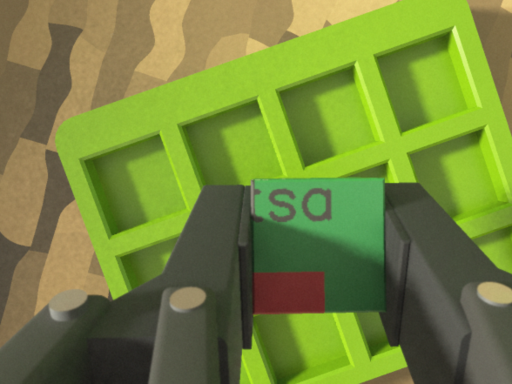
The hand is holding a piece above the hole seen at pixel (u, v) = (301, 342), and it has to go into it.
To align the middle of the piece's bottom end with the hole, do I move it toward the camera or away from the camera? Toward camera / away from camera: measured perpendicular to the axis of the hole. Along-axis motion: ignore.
away
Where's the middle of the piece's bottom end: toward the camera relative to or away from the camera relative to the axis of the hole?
toward
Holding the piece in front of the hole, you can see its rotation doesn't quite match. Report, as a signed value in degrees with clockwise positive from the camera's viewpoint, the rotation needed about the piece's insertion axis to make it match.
-19 degrees
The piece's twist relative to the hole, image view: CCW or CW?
CW
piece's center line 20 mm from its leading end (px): [313, 238]
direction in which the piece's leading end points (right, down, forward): [-0.02, 0.00, 1.00]
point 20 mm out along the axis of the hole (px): [305, 368]
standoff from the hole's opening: 4.3 cm
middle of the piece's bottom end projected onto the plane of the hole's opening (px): [296, 208]
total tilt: 2 degrees
